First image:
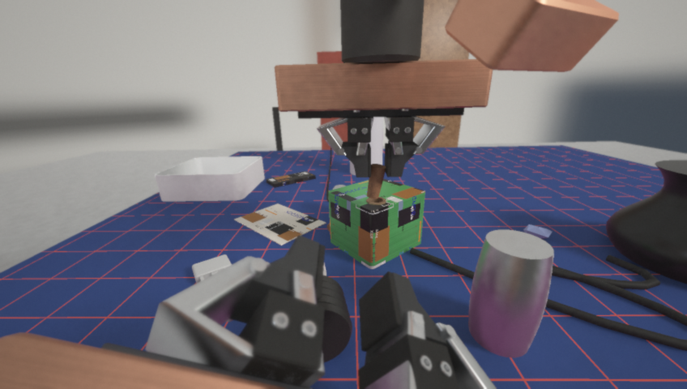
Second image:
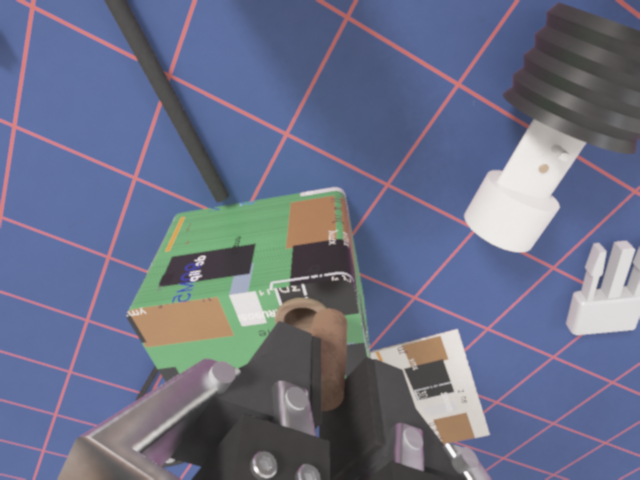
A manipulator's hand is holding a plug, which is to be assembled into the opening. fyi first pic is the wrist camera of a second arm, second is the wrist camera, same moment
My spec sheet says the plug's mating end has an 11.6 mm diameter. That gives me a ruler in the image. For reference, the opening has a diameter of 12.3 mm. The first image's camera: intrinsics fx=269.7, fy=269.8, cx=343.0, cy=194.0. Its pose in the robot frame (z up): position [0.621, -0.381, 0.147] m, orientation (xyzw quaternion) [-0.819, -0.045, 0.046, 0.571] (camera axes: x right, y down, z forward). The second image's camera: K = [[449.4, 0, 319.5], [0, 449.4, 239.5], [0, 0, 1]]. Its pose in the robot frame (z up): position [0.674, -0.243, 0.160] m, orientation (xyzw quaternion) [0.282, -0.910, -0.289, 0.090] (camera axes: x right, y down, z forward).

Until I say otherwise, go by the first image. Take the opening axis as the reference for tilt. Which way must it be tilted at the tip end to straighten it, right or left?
right

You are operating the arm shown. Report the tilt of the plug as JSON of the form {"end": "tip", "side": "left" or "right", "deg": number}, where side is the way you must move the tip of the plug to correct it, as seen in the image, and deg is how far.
{"end": "tip", "side": "right", "deg": 10}

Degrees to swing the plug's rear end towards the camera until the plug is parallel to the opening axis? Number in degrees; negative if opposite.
-1

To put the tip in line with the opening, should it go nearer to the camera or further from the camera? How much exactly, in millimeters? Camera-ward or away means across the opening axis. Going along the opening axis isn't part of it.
10 mm further
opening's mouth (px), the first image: [376, 199]
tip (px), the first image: [372, 196]
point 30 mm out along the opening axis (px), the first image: [376, 167]
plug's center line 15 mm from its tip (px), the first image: [375, 179]
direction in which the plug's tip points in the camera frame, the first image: [-0.14, 0.91, 0.38]
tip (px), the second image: [330, 322]
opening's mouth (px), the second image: [302, 321]
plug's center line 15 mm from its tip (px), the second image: [324, 358]
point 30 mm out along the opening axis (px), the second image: [299, 404]
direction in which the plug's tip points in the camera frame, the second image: [0.13, -0.48, 0.87]
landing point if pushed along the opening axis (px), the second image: [329, 305]
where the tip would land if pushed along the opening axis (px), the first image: [372, 204]

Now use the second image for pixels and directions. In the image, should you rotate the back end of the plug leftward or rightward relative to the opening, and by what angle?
Rightward, 7°

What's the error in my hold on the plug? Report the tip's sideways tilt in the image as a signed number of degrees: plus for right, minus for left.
7°
